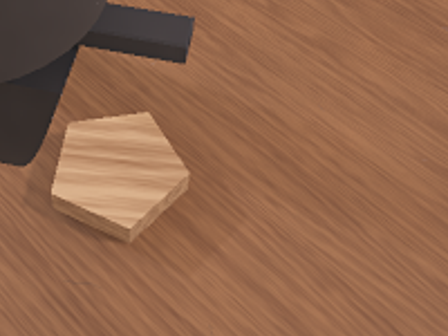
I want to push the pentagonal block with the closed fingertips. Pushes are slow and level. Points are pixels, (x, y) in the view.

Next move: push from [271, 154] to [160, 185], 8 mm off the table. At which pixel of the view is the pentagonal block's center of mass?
[117, 172]

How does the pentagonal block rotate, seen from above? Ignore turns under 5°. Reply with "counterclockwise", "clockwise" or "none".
clockwise
